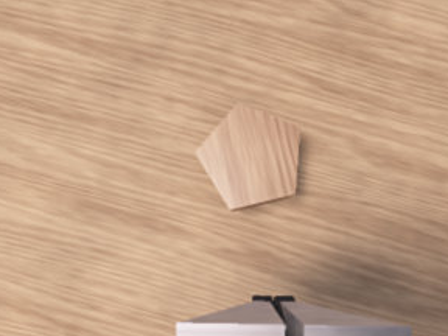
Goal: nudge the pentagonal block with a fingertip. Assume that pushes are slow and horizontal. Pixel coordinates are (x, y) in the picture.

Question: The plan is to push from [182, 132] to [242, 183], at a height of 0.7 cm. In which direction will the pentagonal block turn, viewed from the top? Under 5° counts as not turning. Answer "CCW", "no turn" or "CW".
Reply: CCW
